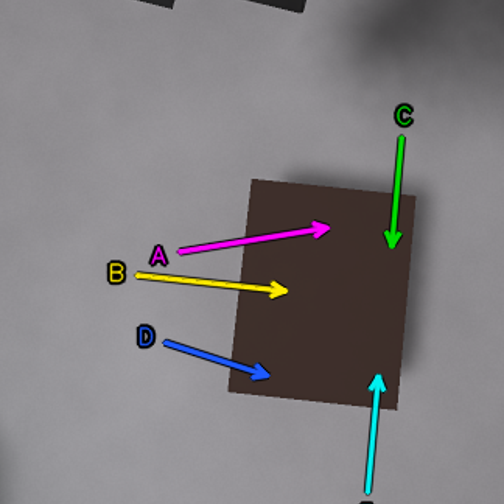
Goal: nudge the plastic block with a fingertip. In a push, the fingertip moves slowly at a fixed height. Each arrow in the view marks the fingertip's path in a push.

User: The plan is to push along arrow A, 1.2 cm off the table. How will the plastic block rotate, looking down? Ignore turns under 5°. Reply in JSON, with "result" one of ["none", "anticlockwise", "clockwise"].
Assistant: {"result": "clockwise"}
